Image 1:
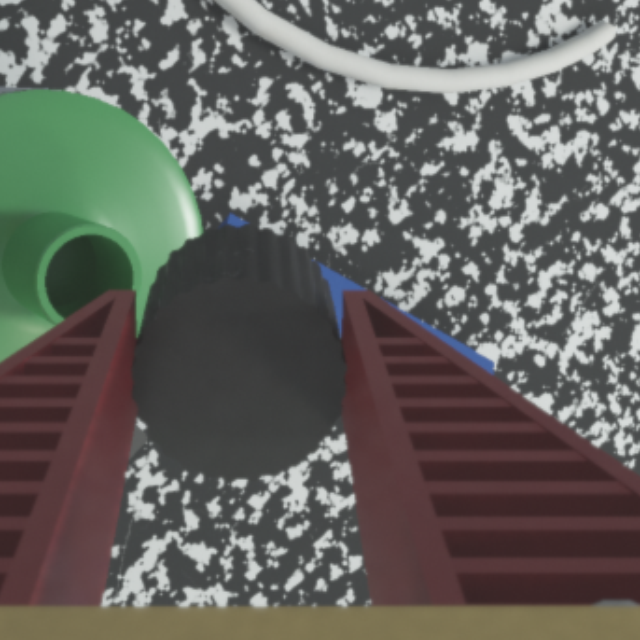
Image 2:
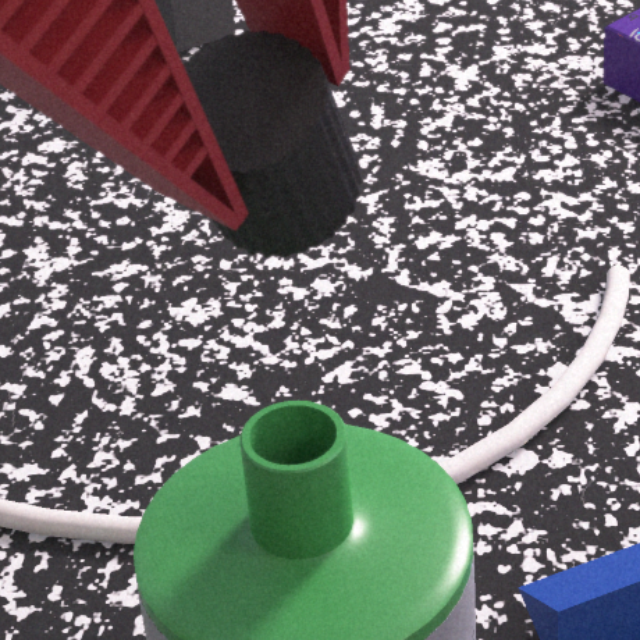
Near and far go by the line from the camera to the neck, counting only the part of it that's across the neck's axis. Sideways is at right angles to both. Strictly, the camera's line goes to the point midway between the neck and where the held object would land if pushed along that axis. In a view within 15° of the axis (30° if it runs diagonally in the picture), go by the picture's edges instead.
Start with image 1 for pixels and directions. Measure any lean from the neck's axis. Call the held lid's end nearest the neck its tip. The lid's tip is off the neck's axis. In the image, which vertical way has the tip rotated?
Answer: Up
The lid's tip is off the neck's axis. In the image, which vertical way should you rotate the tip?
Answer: Down
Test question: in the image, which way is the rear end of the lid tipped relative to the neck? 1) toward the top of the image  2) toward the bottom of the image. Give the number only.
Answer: 2
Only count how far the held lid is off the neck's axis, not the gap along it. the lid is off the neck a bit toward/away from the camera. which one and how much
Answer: away, 3.7 mm
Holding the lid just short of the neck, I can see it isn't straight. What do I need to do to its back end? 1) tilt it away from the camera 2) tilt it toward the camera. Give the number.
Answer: 1
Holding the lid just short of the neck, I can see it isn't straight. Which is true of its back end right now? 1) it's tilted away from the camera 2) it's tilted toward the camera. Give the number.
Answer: 2
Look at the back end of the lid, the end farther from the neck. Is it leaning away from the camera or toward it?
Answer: Toward it
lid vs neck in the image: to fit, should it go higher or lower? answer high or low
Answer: low
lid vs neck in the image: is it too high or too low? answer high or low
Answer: high
